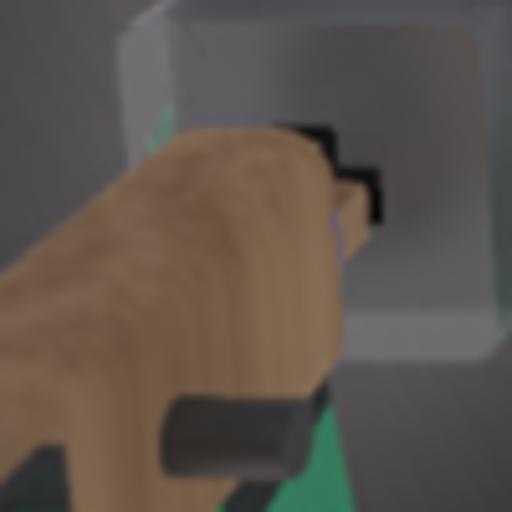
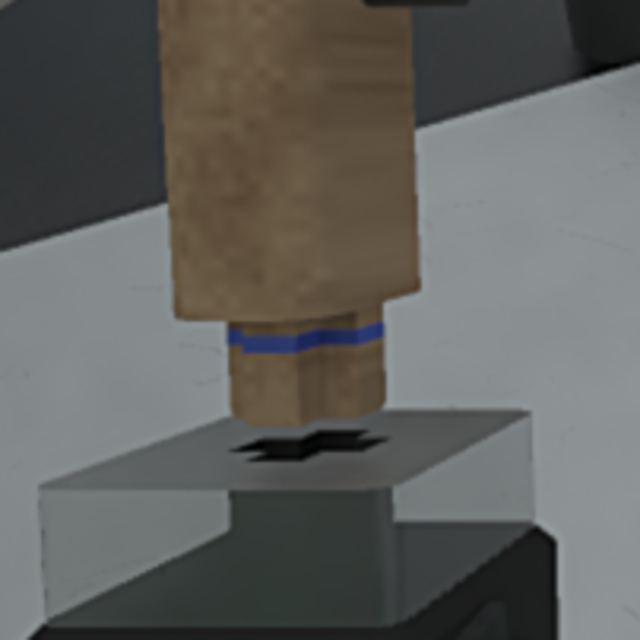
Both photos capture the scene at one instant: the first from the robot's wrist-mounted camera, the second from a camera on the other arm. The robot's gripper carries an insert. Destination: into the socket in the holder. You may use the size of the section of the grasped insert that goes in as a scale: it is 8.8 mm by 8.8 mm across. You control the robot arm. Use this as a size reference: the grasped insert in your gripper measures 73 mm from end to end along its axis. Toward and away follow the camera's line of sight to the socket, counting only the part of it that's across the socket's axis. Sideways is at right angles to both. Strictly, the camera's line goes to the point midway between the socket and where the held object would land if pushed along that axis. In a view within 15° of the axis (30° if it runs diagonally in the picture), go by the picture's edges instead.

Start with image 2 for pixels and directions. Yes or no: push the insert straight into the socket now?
Yes. It's lined up and straight, so push it straight in.
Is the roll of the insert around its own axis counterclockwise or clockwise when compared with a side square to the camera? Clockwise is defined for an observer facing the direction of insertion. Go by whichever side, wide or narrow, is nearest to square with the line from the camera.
Clockwise
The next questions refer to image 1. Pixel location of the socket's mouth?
(310, 194)
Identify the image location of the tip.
(297, 208)
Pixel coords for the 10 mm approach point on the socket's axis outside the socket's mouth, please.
(246, 258)
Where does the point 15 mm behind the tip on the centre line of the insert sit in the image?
(194, 311)
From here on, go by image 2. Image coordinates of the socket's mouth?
(310, 445)
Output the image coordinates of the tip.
(310, 412)
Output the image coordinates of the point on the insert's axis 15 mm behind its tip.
(300, 194)
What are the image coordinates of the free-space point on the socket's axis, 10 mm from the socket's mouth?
(304, 300)
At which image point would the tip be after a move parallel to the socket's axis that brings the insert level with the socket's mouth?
(311, 445)
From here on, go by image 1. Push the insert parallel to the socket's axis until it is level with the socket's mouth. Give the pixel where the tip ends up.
(311, 194)
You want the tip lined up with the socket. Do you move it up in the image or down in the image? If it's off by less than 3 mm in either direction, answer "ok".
ok
